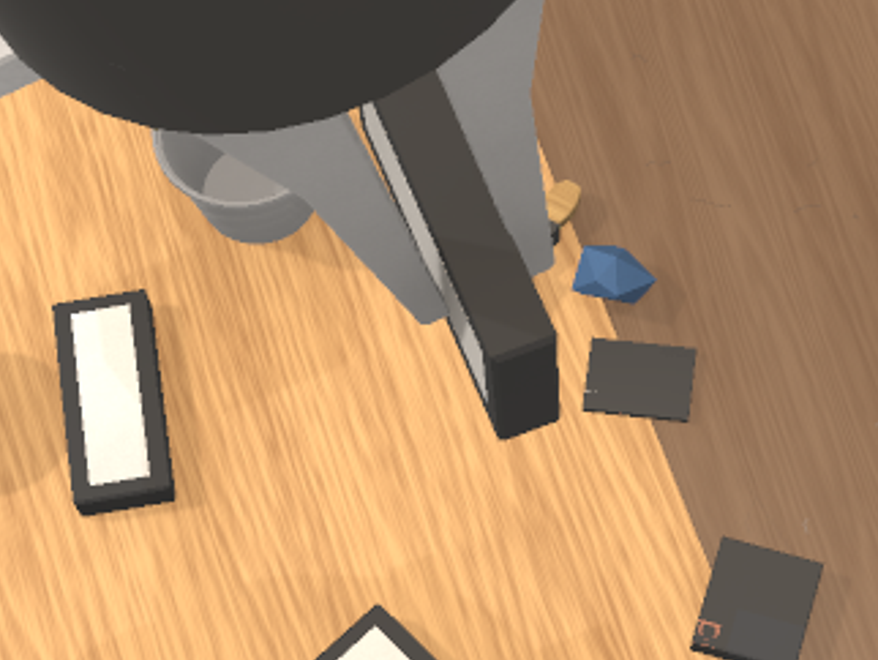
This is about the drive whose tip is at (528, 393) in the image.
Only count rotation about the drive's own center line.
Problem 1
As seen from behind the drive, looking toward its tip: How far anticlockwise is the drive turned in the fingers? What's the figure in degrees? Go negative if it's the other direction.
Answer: 10.0
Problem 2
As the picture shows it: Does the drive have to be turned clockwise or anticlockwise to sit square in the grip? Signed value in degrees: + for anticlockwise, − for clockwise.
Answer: 10.0
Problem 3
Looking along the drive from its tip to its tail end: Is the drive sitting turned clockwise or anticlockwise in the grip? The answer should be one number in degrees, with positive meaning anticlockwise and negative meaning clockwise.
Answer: -10.0
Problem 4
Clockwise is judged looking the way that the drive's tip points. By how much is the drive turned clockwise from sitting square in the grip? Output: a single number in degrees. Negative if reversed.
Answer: -10.0
